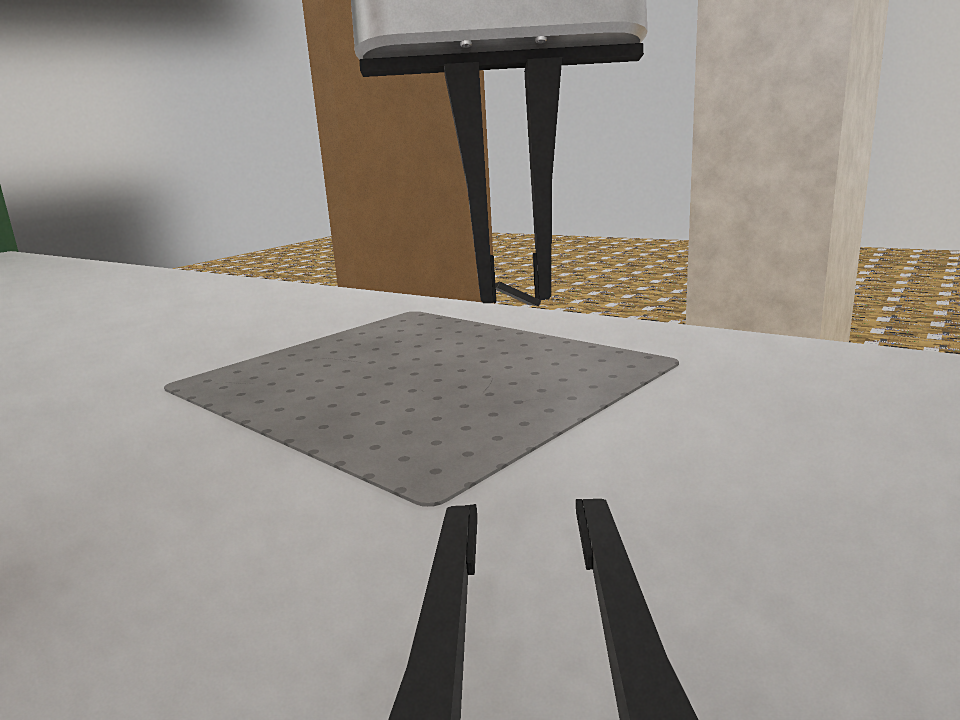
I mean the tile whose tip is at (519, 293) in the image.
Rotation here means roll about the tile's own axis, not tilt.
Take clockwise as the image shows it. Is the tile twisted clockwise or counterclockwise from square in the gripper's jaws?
clockwise
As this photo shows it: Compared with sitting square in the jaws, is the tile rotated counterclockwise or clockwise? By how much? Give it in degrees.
clockwise, 28°
